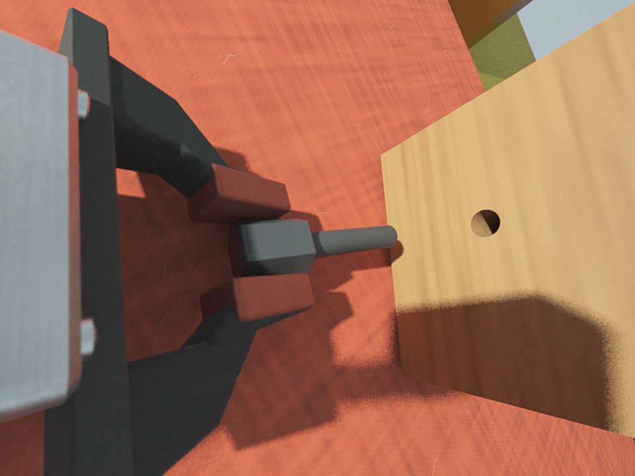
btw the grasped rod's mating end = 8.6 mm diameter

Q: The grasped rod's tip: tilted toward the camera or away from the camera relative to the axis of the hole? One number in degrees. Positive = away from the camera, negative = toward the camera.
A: -1
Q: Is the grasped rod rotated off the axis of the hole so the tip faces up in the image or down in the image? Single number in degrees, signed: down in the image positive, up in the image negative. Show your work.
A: Tip at [390, 236]
50 mm back along its center line: [263, 250]
If it were straight, that would be at [266, 220]
The difference has a component of 30.8 px down in the image
At about 3.52 px/mm, that's 30.8 / 3.52 = 8.8 mm
Its rear end leans asin(8.8 / 50) = 10° that way, so its tip points up in the image
=> -10
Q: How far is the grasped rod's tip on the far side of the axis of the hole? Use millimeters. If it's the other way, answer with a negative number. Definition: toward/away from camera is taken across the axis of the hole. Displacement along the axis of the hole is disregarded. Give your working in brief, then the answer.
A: Tip at [390, 236], hole at [484, 223]
Gap along the axis ≈ 13.3 mm
Pushed straight in, it lands at [412, 239]
Its miss has a component of 66.5 px away from the camera
Scale that way ≈ 2.56 px/mm
Offset = 66.5 / 2.56 = 26.0 mm
=> 26.0
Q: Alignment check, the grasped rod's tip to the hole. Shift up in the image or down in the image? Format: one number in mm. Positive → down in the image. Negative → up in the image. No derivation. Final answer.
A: -9.8
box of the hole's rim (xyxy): [470, 209, 500, 237]
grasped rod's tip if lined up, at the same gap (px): [462, 218]
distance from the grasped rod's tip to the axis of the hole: 27.8 mm
